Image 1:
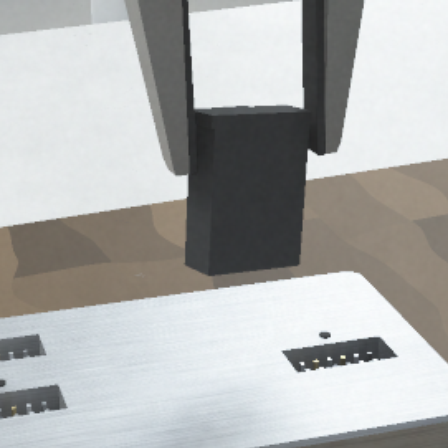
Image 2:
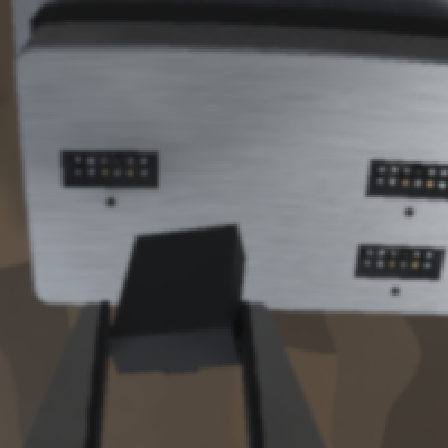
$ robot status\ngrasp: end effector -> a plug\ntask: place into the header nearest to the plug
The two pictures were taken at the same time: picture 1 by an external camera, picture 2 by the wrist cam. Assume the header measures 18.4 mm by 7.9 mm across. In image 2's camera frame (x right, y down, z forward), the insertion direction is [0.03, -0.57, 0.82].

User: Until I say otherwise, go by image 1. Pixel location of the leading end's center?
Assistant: (242,266)
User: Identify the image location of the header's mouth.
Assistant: (339,353)
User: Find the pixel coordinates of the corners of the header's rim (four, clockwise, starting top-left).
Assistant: (281,350), (379,335), (398,357), (297,372)
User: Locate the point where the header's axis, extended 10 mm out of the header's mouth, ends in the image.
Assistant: (343,301)
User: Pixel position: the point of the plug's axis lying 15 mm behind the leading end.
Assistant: (247,176)
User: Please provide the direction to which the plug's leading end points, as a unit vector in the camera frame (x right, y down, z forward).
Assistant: [-0.04, 0.94, 0.35]
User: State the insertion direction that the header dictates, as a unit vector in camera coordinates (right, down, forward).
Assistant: [0.01, 0.85, 0.52]
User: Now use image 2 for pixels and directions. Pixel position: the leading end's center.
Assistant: (191,245)
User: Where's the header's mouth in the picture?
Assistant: (109,169)
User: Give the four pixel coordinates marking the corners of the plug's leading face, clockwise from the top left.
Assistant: (135,234), (237,221), (246,256), (147,267)
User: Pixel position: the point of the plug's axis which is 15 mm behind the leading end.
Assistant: (180,304)
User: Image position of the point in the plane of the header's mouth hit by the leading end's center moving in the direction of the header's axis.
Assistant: (192,204)
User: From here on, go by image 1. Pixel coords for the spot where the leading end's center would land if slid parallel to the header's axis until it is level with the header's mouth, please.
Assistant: (240,347)
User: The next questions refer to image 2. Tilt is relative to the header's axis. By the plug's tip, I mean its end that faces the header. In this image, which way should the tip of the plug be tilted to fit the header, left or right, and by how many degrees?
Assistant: Left, 4 degrees
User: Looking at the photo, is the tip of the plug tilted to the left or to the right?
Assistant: To the right.
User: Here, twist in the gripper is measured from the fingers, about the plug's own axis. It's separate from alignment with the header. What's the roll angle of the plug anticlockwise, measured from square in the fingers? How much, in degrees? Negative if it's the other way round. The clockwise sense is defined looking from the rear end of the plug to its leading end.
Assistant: 14
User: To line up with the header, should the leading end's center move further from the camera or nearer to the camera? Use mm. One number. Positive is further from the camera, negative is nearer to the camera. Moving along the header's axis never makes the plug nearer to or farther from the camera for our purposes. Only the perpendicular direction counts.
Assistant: -4.9
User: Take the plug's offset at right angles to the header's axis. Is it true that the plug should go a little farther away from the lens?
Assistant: No
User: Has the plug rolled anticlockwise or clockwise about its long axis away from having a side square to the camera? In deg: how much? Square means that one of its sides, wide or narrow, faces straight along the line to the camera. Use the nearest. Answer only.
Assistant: Anticlockwise, 22°
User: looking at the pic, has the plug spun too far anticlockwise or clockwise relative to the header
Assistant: anticlockwise
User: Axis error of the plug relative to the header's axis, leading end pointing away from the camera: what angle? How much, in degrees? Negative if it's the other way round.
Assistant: -10
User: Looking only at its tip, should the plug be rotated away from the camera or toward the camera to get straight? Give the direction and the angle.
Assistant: Away from the camera, 10°
